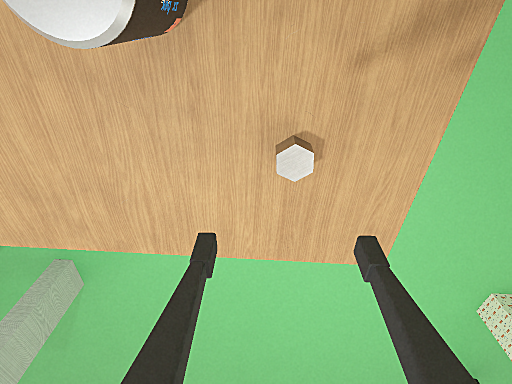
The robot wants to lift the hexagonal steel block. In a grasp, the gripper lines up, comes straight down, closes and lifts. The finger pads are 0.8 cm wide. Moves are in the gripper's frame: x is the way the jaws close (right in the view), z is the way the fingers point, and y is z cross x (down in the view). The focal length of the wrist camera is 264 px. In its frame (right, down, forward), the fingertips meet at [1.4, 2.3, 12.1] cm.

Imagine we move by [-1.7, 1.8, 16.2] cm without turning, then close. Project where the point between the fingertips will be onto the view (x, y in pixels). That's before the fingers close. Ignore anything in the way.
[258, 139]

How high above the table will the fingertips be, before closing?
1.4 cm

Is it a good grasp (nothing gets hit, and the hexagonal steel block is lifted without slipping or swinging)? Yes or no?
No
